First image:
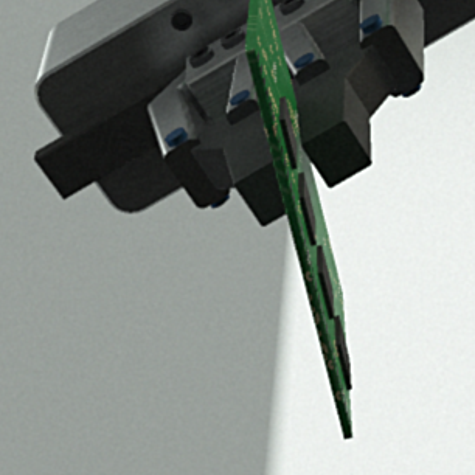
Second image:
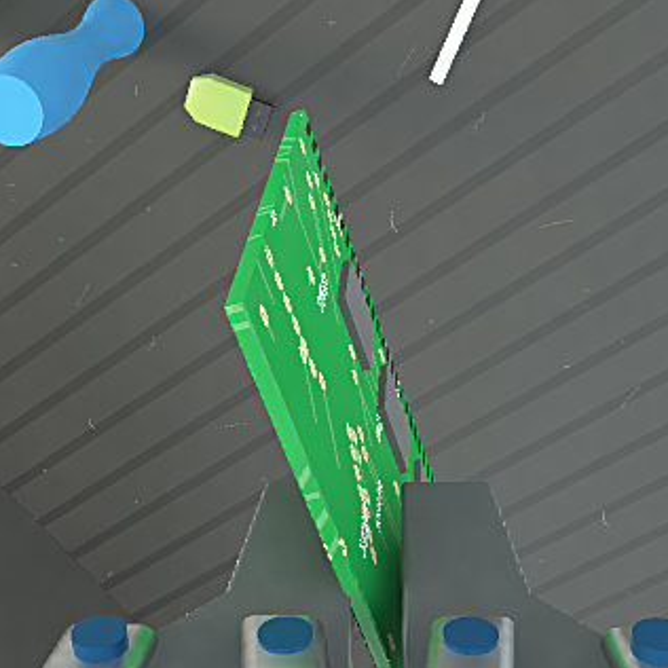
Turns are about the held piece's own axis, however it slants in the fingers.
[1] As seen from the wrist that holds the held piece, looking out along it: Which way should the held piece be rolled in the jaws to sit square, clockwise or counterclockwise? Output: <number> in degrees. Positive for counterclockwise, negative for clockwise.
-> -18
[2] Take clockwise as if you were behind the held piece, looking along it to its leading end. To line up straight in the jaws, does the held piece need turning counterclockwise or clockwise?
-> clockwise
